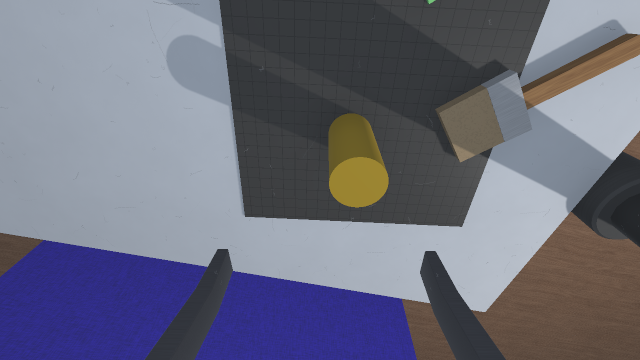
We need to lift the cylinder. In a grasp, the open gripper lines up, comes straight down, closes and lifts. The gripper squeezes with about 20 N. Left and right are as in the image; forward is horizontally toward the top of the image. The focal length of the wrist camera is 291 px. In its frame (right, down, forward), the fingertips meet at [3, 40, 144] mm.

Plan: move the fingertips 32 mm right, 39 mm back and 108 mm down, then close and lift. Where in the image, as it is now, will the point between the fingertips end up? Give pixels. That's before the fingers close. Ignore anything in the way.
[362, 199]

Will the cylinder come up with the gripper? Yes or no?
No

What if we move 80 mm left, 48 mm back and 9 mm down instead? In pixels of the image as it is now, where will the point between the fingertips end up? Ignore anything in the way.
[194, 302]

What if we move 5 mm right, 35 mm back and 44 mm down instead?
[333, 248]

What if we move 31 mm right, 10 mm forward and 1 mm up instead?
[390, 249]

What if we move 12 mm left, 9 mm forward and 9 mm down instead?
[303, 234]

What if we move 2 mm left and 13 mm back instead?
[321, 279]

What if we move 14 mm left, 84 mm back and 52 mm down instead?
[307, 285]

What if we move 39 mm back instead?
[325, 309]

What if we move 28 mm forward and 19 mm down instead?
[326, 192]
